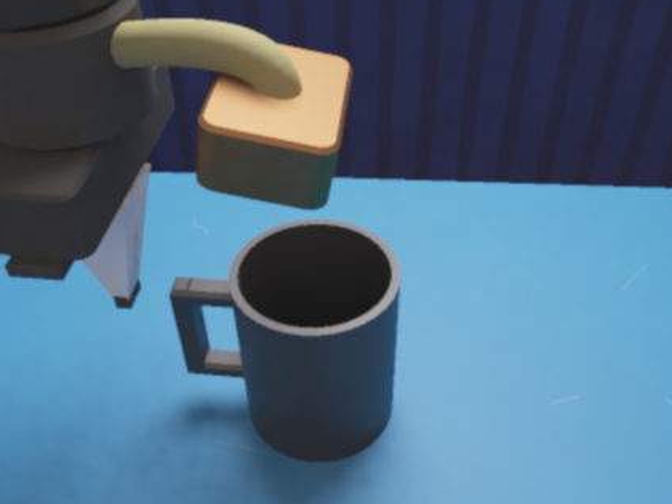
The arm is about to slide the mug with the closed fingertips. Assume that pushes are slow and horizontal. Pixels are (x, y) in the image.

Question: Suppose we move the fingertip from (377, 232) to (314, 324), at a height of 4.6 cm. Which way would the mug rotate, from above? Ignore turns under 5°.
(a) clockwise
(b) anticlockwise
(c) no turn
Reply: c
